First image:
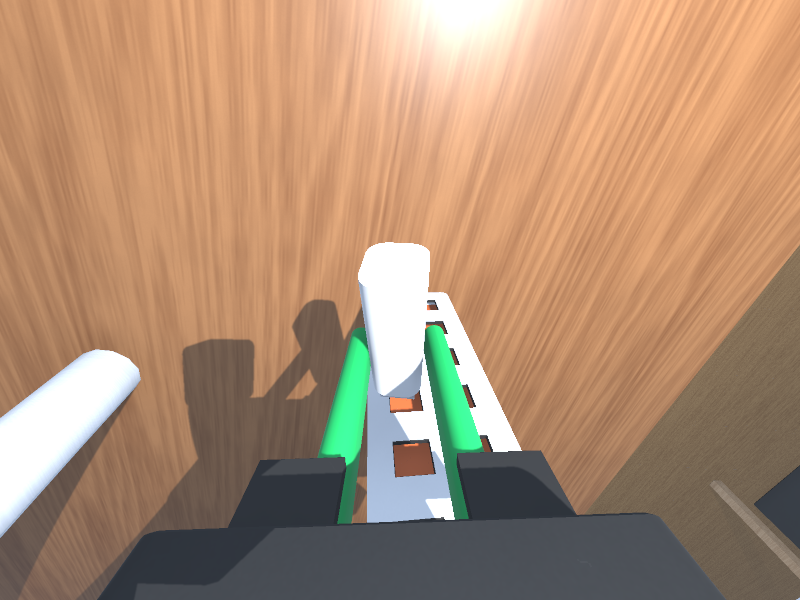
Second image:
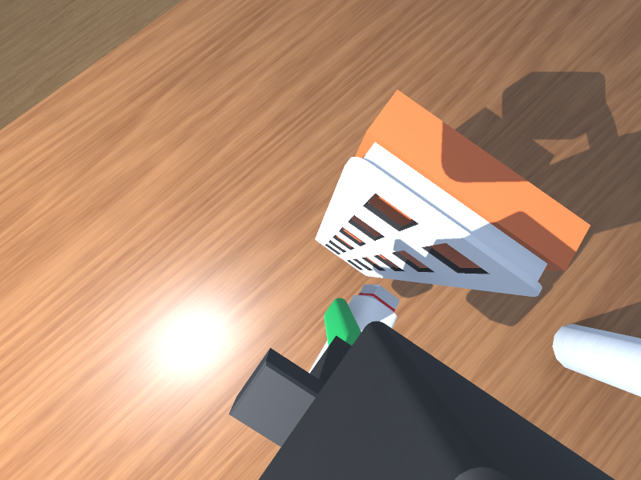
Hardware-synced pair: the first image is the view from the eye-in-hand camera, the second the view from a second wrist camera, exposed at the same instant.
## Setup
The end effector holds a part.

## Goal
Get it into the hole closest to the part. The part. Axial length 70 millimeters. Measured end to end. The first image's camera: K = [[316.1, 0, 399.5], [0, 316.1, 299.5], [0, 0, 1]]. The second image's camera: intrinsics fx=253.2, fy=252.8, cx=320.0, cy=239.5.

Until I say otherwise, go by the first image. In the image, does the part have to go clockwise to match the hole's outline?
No.

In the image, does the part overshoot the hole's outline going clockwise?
Yes.

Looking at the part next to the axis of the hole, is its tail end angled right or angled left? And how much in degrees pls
1° left

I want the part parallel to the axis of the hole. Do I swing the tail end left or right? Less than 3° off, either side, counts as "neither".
neither

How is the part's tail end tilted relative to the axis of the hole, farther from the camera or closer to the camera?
Closer

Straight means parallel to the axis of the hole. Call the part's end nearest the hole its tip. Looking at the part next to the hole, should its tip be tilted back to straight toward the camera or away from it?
Its tip should be tilted back toward the camera.

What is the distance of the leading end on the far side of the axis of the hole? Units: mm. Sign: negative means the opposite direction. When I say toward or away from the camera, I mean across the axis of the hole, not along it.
-7

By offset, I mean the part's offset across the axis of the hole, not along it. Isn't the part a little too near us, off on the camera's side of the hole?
Yes

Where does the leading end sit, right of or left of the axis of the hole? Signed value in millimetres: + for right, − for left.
-3

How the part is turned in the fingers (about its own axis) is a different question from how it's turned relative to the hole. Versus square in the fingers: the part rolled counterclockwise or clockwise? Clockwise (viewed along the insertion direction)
Clockwise

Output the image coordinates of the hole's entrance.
(405, 399)

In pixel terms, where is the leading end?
(399, 384)

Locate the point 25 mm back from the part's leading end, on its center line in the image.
(398, 350)

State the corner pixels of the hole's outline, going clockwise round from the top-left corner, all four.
(389, 389), (418, 387), (423, 410), (390, 412)

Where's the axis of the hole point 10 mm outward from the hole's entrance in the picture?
(405, 385)

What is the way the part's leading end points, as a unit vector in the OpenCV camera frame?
[0.02, 0.76, 0.64]

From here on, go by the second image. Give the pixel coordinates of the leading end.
(381, 291)

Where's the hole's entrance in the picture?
(388, 263)

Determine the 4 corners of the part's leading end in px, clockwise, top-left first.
(365, 284), (378, 284), (399, 299), (383, 298)

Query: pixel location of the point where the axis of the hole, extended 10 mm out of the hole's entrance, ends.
(379, 276)

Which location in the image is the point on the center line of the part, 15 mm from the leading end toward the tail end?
(369, 314)

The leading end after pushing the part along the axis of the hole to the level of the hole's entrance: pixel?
(397, 266)

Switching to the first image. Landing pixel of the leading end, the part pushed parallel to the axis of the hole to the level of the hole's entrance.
(399, 410)
